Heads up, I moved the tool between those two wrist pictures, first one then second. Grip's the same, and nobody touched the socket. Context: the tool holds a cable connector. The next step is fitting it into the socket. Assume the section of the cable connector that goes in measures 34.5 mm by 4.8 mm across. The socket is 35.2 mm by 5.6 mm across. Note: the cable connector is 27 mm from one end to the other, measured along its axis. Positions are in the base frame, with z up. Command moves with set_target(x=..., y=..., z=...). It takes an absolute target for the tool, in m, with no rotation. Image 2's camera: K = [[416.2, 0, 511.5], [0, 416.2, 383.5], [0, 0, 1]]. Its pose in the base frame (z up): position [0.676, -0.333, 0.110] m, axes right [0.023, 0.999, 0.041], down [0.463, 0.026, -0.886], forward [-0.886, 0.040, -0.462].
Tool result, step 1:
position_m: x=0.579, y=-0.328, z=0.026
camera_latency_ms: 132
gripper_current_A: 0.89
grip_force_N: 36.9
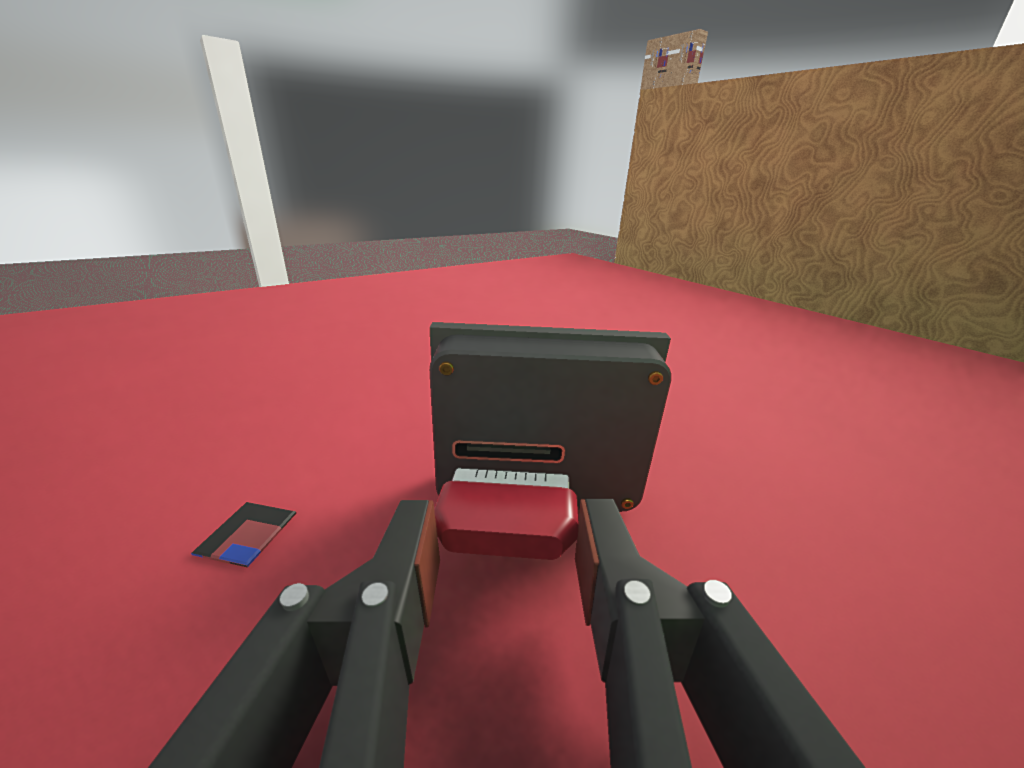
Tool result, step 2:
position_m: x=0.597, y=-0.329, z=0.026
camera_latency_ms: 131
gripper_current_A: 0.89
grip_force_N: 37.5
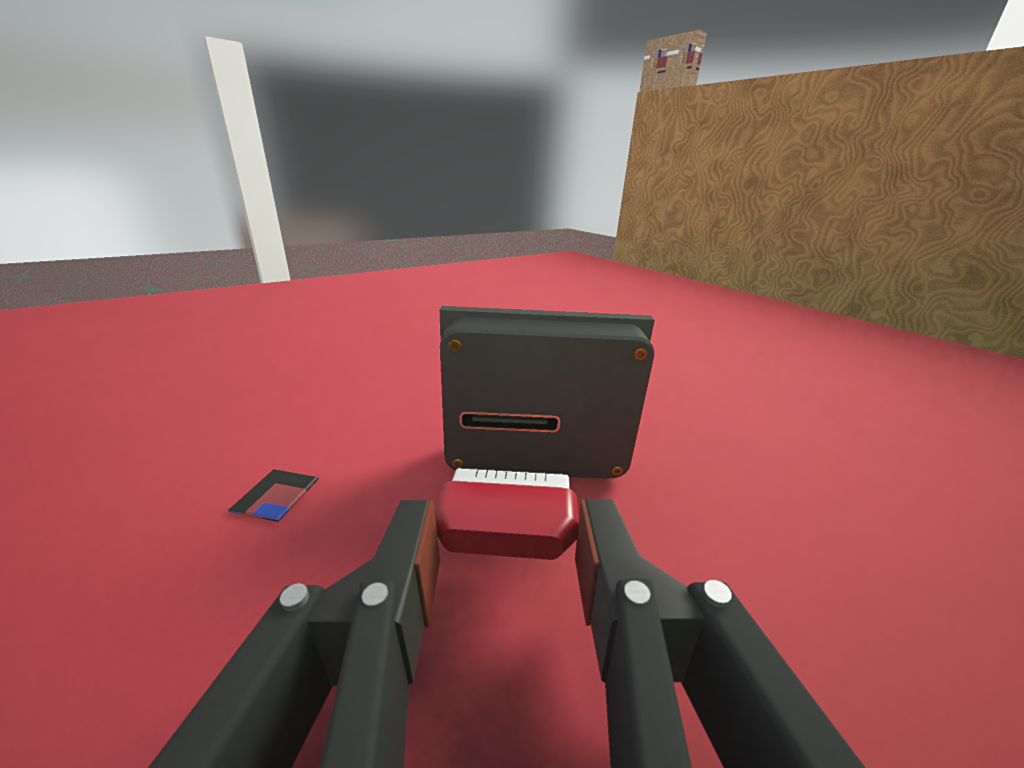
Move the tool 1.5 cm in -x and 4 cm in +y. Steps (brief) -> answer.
Now at x=0.597, y=-0.329, z=0.026
Move by x=-0.015, y=0.040, z=0.000
x: 0.597 - 0.015 = 0.582
y: -0.329 + 0.040 = -0.289
z: 0.026 + 0.000 = 0.026
Answer: set_target(x=0.582, y=-0.289, z=0.026)

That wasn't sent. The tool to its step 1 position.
set_target(x=0.579, y=-0.328, z=0.026)
